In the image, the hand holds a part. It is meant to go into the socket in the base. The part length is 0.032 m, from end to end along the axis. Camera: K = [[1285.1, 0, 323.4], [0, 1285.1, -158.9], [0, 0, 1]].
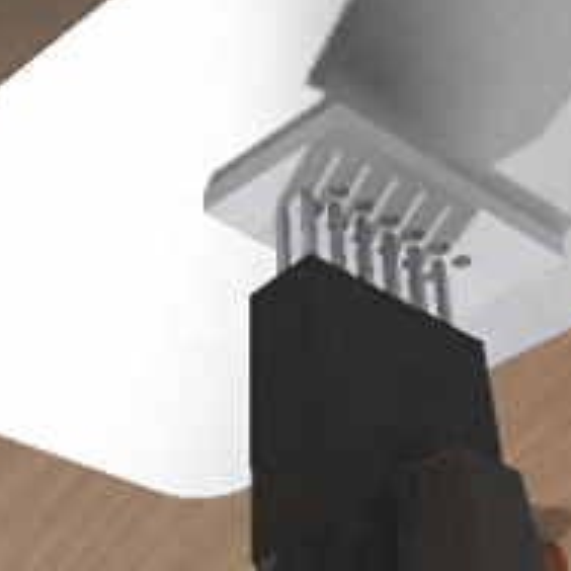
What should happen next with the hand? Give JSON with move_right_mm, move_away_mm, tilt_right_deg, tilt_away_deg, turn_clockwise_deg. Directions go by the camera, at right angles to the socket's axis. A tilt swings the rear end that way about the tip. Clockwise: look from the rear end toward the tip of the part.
{"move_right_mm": 2.6, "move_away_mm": 1.0, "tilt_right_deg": -1, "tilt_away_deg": 4, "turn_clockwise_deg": 2}
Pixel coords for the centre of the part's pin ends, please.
(362, 237)
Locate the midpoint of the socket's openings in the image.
(389, 236)
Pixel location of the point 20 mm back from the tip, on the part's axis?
(380, 439)
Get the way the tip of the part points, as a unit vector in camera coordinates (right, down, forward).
[-0.05, -0.60, 0.80]
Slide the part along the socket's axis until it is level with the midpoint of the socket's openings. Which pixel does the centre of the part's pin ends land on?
(361, 232)
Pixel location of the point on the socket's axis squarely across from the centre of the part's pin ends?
(389, 241)
